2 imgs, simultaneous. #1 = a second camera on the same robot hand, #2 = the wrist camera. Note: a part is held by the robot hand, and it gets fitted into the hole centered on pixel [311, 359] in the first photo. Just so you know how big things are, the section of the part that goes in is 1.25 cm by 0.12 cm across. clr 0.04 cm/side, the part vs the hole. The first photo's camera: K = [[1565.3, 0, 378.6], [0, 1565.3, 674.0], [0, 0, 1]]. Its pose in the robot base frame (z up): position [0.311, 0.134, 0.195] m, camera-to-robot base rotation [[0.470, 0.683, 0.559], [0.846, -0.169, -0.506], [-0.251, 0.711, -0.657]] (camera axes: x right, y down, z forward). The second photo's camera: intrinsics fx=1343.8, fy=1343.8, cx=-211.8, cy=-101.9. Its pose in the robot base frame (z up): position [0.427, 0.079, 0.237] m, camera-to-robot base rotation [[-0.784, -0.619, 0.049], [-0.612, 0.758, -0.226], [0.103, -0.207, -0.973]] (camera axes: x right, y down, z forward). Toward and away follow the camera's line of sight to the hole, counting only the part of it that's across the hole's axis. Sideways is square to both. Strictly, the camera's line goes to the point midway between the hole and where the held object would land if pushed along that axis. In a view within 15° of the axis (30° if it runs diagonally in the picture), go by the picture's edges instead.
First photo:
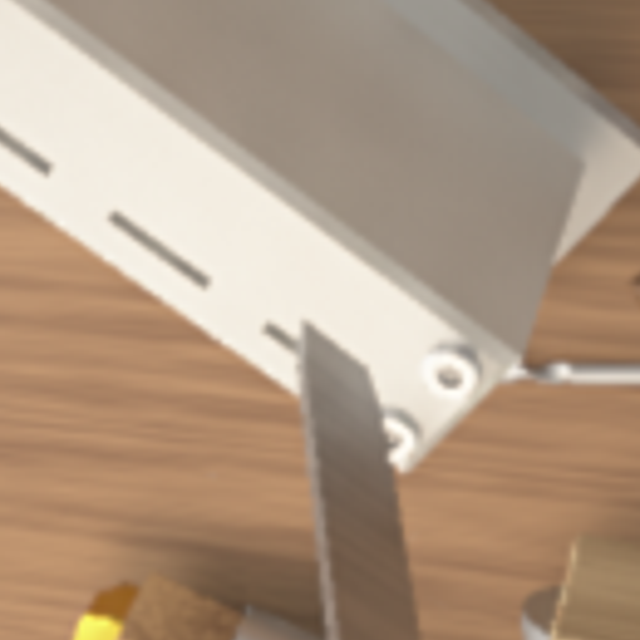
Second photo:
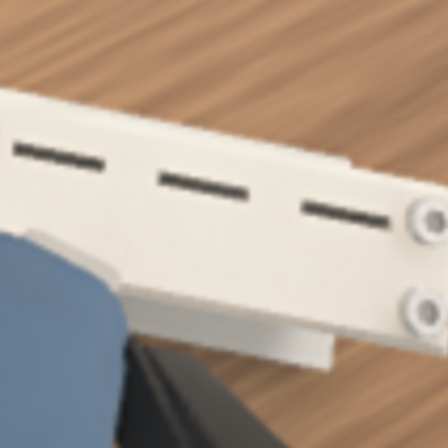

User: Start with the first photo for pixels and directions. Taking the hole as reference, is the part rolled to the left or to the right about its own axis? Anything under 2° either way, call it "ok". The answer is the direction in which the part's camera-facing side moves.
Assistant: Right

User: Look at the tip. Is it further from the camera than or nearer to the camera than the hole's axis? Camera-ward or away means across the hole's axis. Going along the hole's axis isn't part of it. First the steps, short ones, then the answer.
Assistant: The first photo: tip at (335, 344), hole at (311, 359)
The second photo: tip at (76, 249), hole at (58, 157)
Let g be the gap along the axis, d the offset away from the first photo's camera, and s the offset to the right in the first photo
s ≈ 1.6 mm
In the first photo it looks -2.5 mm out along the axis: 0.63 g + 0.77 d - 0.01 s = -2.5
In the second photo it looks 12.0 mm across the axis (down is positive): -1.0 d - 0.05 s = 12.0
Solving: g = 10.8 mm, d = -12.1 mm
Answer: Nearer

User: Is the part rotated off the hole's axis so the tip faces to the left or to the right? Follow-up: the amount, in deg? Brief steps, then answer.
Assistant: Tip at (335, 344)
30 mm back along its center line: (364, 554)
If it were straight, that would be at (249, 527)
The difference has a component of 115.9 px to the right
At about 10.56 px/mm, that's 115.9 / 10.56 = 11.0 mm
Its rear end leans asin(11.0 / 30) = 22° that way, so its tip points to the left
Answer: Left, 22°

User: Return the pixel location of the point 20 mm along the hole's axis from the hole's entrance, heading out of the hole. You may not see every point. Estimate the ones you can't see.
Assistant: (260, 465)

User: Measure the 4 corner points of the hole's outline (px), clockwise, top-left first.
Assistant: (269, 320), (362, 387), (353, 397), (260, 330)

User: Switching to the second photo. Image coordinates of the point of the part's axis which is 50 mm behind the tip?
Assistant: (42, 300)

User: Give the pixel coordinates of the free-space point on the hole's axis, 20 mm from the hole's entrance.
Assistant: (106, 153)

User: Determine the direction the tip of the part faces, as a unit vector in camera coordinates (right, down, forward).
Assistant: [0.27, 0.15, 0.95]

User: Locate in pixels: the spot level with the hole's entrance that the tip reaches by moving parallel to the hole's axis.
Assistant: (52, 246)

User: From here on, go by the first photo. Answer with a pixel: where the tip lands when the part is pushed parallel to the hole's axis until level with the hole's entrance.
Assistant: (361, 289)
